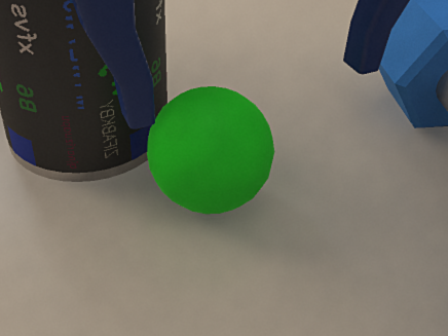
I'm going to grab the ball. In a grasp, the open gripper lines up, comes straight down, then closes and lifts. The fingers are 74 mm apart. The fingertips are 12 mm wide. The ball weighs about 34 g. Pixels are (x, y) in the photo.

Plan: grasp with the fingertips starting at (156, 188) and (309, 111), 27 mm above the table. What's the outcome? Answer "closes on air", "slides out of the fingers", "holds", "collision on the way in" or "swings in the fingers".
holds
